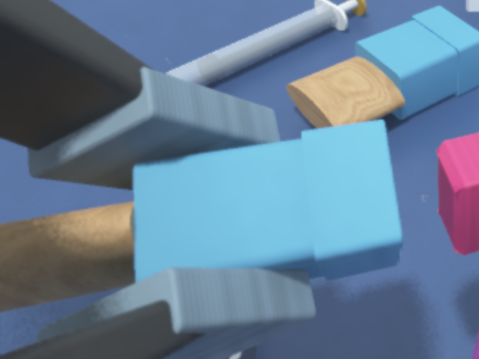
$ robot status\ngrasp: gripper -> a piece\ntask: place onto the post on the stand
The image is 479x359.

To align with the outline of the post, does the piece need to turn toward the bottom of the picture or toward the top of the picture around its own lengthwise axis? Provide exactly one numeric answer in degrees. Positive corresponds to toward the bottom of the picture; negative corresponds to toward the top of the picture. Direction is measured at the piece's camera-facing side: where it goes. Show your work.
Across its leading end, its midline runs from (382, 142) to (400, 255)
Matched to the post, that would run from (383, 157) to (400, 242)
So it's rolled about 30° toward the bottom of the picture
Answer: -30
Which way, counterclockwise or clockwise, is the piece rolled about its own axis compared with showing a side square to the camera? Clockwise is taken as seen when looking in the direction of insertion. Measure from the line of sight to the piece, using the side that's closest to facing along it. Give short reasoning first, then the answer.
Across its leading end, its midline runs from (382, 142) to (400, 255)
Square to the camera, that would run from (383, 139) to (399, 256)
So it's rolled about 13° counterclockwise
Answer: counterclockwise
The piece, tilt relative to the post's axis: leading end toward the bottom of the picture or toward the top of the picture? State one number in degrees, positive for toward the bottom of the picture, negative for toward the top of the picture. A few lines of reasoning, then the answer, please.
Leading end at (391, 197)
50 mm back along its center line: (121, 247)
If it were straight, that would be at (118, 269)
The difference has a component of 21.5 px toward the top of the picture
At about 5.38 px/mm, that's 21.5 / 5.38 = 4.0 mm
Its rear end leans asin(4.0 / 50) = 5° that way, so its leading end points toward the bottom of the picture
Answer: 5
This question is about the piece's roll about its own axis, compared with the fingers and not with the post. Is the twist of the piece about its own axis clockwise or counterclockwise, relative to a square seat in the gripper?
clockwise
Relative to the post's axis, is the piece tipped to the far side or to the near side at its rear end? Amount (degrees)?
far side, 4 deg
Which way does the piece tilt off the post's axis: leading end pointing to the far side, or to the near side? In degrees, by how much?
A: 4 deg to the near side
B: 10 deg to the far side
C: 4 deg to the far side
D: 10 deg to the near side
A
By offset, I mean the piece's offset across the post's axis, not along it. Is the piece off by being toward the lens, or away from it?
Toward the lens, 7.0 mm.
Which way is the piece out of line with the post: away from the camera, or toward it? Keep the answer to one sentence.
It is out of line toward the camera.
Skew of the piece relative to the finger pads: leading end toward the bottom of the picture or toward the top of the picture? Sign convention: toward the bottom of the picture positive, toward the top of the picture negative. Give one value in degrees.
6
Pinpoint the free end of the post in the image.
(445, 201)
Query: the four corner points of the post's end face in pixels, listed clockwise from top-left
(436, 147), (455, 189), (454, 254), (437, 212)
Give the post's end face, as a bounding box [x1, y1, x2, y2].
[436, 147, 455, 254]
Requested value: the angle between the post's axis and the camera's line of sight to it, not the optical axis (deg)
79 deg
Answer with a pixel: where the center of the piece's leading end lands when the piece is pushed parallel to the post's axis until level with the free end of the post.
(447, 182)
